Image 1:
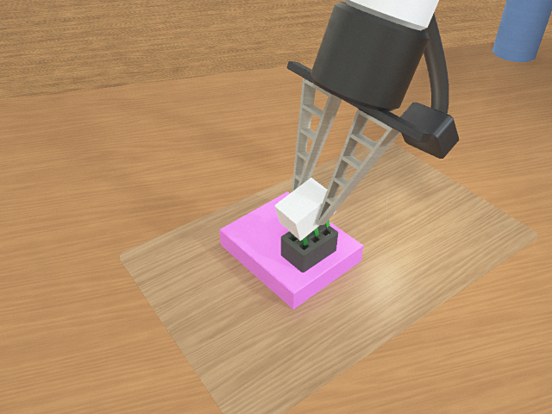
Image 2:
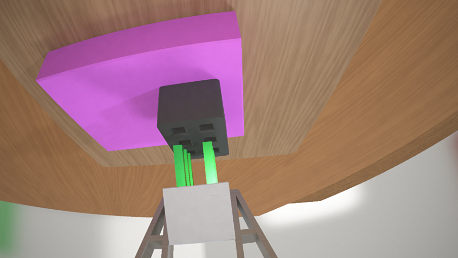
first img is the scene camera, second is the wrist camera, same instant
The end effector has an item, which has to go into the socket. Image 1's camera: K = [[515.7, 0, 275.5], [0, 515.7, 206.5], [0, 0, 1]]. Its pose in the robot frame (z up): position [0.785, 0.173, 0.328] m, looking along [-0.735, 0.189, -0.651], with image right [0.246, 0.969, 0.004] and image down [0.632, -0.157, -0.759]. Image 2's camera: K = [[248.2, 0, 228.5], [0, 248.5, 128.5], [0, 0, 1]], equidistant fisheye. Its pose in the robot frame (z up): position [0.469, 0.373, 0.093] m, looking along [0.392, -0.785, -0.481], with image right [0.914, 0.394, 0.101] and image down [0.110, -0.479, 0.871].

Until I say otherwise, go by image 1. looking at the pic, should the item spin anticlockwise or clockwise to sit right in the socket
anticlockwise

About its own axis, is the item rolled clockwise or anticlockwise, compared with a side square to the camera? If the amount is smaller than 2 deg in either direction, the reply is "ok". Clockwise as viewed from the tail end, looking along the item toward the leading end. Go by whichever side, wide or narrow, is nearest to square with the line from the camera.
anticlockwise

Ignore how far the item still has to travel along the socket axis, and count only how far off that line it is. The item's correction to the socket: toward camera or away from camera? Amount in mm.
Toward camera, 1.5 mm.

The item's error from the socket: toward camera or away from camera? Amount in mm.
Away from camera, 1.5 mm.

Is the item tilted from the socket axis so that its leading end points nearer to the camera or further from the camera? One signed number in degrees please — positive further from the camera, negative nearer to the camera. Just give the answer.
12

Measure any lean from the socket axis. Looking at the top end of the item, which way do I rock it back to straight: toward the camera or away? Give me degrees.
Away from the camera, 12°

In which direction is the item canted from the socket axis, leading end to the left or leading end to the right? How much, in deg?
right, 10 deg

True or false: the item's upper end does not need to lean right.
false
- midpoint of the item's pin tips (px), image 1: (311, 229)
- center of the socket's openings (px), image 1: (309, 234)
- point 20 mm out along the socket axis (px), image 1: (310, 216)
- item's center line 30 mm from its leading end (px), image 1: (305, 207)
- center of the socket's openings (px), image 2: (197, 142)
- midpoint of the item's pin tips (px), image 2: (195, 148)
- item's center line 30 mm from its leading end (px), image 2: (203, 215)
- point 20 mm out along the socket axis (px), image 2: (199, 183)
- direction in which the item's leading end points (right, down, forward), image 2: [-0.12, -0.97, 0.23]
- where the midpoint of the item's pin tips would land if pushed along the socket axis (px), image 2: (195, 140)
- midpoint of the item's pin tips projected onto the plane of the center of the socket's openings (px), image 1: (310, 233)
